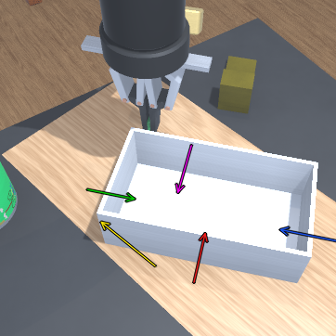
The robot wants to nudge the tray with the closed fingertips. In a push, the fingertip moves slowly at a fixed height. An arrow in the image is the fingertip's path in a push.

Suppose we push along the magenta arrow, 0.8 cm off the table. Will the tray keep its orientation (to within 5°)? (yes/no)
no
